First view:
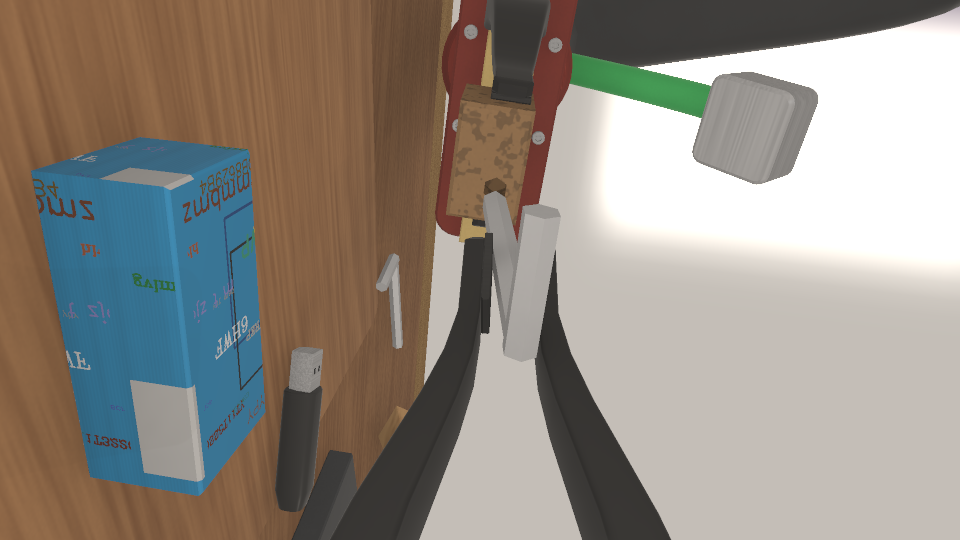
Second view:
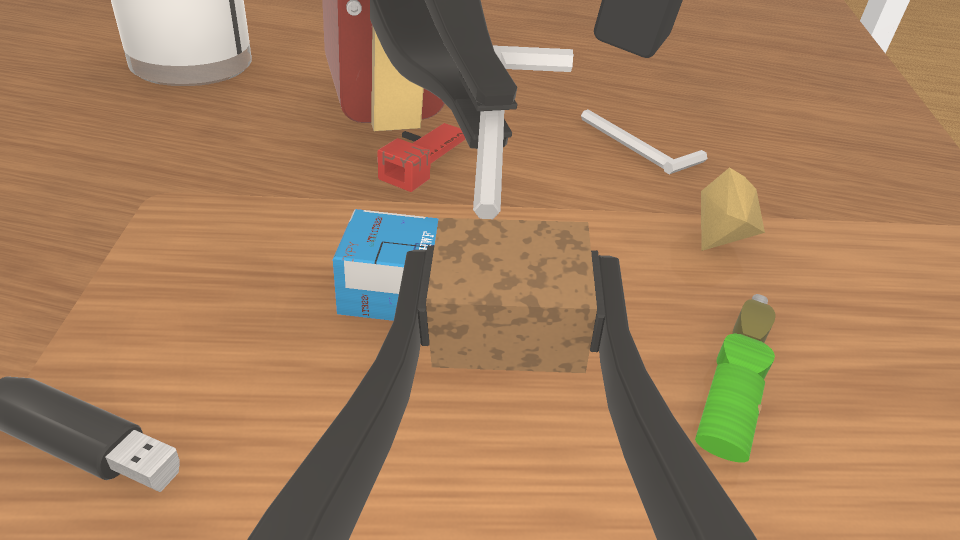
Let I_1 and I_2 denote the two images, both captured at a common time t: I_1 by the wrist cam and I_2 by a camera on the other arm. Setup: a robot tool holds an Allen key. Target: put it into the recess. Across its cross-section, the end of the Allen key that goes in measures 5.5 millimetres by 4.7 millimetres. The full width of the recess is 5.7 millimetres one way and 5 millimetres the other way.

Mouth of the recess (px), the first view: (495, 189)
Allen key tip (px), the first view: (494, 202)
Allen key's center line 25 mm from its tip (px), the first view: (503, 249)
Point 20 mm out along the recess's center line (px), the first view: (492, 220)
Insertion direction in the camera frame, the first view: [0.05, -0.43, 0.90]
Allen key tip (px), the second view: (486, 211)
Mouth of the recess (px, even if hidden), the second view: (484, 241)
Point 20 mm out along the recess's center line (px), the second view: (489, 177)
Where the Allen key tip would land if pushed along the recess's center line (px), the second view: (484, 241)
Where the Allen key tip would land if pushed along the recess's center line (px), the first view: (495, 189)
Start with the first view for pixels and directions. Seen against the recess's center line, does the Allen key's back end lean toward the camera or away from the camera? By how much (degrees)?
1 degree away
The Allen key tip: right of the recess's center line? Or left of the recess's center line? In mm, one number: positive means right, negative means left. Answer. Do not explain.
0.0
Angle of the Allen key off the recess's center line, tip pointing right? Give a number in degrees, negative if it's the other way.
-6
